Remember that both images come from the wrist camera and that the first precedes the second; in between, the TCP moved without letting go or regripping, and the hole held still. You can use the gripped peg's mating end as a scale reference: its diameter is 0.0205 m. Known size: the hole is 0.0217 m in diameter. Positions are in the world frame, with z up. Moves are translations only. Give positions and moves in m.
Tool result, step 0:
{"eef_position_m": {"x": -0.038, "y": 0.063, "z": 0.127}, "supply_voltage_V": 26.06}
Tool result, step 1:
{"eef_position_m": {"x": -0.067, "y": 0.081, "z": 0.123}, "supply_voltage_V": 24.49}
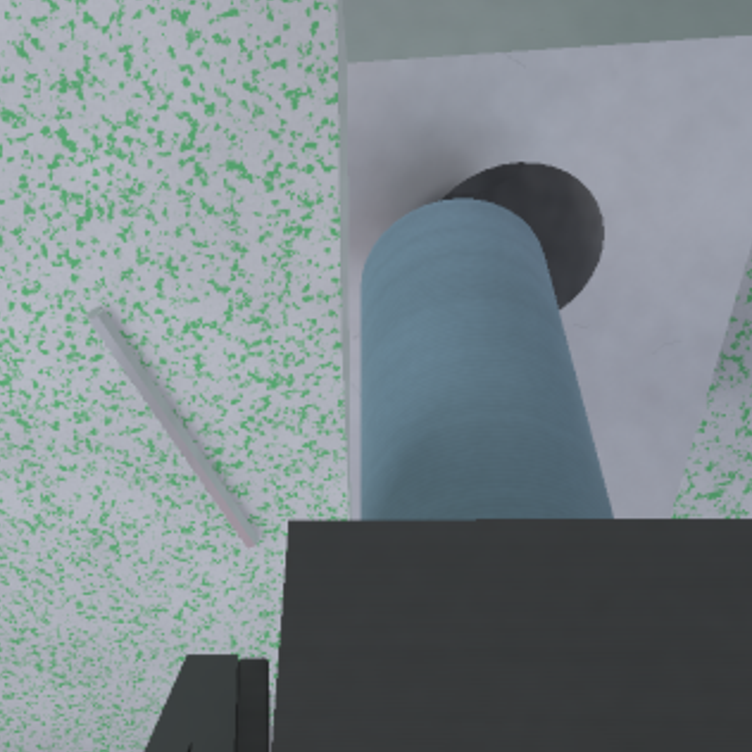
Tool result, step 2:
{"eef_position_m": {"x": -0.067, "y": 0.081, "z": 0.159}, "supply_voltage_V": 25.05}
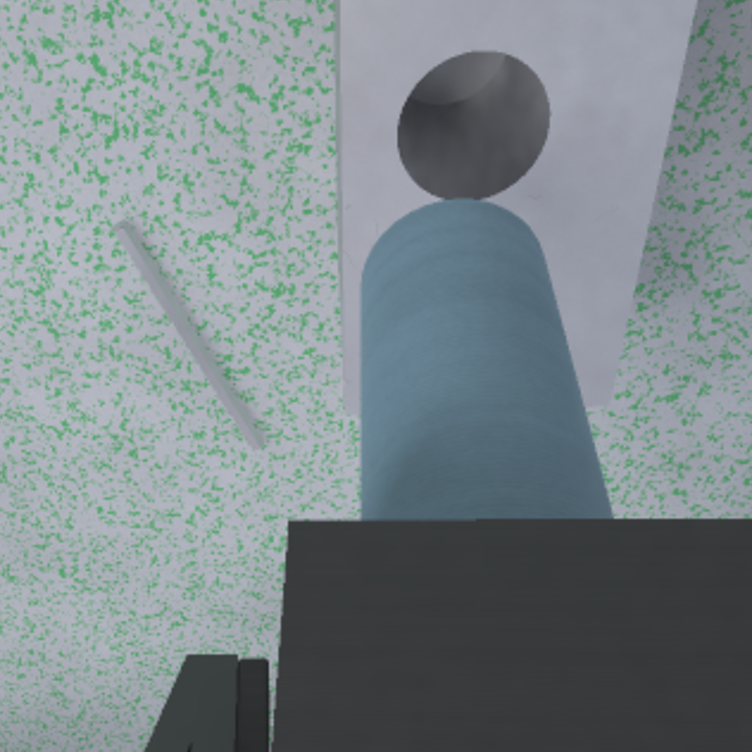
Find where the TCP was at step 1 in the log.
{"x": -0.067, "y": 0.081, "z": 0.123}
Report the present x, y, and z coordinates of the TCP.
{"x": -0.067, "y": 0.081, "z": 0.159}
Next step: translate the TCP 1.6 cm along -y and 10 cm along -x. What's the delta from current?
{"x": -0.100, "y": -0.016, "z": 0.000}
